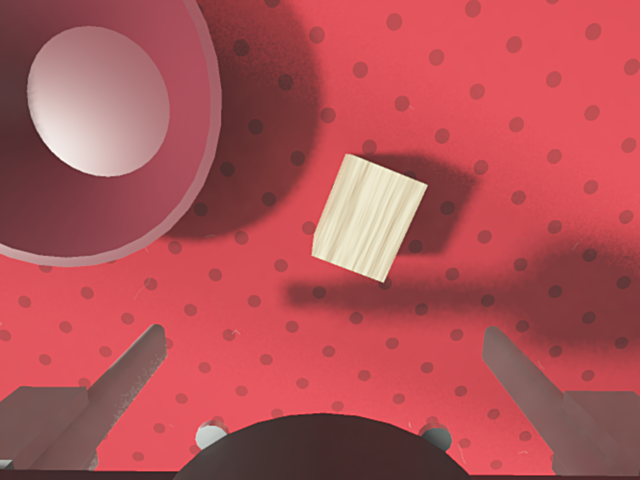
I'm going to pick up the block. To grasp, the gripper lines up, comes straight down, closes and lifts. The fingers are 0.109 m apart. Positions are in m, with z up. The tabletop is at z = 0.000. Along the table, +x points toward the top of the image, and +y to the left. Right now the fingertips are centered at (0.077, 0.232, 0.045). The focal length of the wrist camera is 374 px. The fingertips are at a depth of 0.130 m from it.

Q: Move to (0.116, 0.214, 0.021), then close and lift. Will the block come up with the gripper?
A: Yes.
